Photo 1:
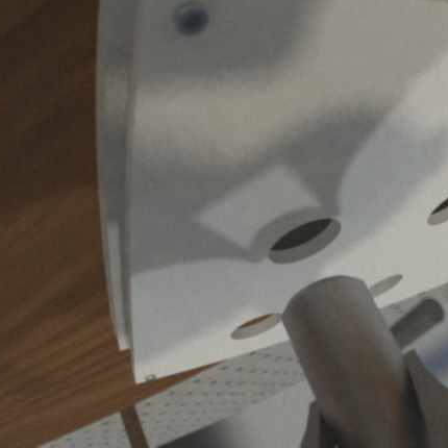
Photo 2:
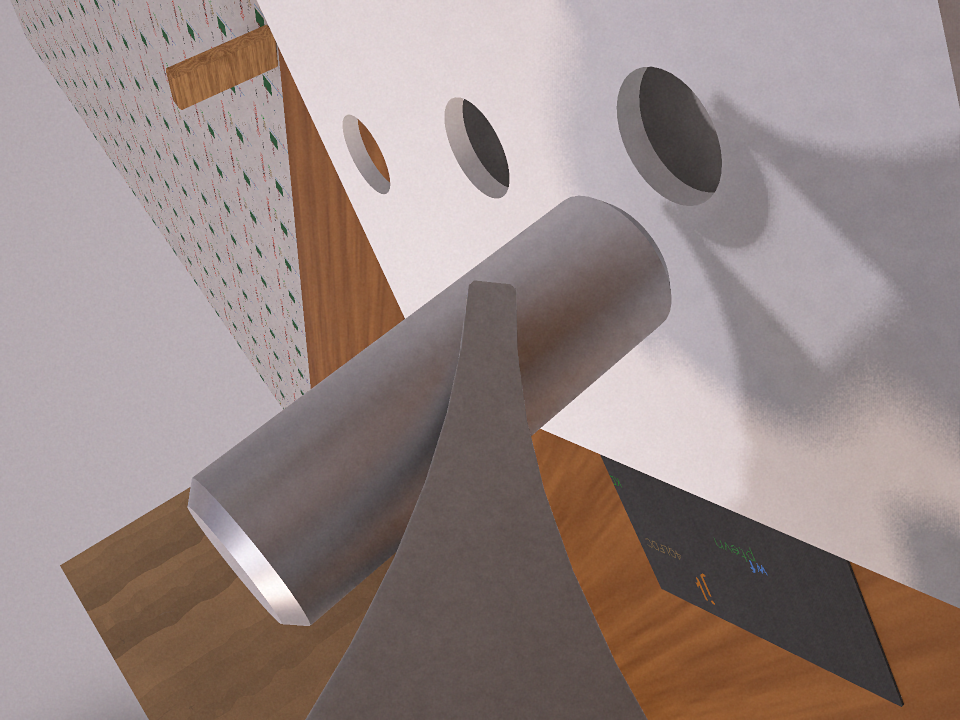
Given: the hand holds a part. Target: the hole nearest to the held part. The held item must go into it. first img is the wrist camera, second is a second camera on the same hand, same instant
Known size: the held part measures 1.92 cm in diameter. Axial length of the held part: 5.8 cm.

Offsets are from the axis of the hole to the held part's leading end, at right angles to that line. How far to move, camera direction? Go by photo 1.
10.5 mm away from the camera.
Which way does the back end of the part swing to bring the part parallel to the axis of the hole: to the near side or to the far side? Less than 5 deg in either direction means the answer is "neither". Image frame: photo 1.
Far side
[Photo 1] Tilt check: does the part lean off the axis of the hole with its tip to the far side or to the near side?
Far side
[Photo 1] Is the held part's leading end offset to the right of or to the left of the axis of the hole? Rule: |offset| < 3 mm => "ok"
ok
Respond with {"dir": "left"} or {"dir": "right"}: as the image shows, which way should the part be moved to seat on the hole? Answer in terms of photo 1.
{"dir": "right"}
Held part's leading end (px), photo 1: (320, 295)
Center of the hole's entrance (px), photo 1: (305, 242)
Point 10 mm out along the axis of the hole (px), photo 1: (322, 276)
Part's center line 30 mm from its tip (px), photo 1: (382, 424)
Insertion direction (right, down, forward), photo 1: [-0.42, -0.78, 0.47]
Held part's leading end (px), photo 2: (621, 255)
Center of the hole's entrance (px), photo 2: (666, 138)
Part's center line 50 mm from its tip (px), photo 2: (296, 515)
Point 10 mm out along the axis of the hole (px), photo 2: (609, 171)
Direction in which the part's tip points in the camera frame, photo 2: [0.73, -0.58, 0.37]
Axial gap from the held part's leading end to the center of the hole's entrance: 17.3 mm
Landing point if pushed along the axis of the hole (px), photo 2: (721, 193)
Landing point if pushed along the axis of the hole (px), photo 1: (288, 230)
